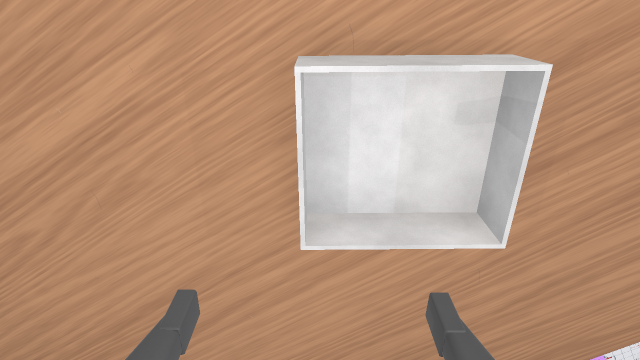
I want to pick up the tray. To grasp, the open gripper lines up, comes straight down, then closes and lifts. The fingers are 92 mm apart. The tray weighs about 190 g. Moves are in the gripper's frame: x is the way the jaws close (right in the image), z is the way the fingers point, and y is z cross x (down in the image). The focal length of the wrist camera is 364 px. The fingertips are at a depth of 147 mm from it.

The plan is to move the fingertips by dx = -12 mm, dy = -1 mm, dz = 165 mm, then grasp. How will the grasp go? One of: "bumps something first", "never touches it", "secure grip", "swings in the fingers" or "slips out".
secure grip

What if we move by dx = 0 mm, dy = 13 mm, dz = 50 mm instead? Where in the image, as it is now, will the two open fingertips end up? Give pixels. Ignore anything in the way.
(229, 252) and (398, 254)

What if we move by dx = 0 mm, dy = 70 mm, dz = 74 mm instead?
(244, 300) and (382, 301)
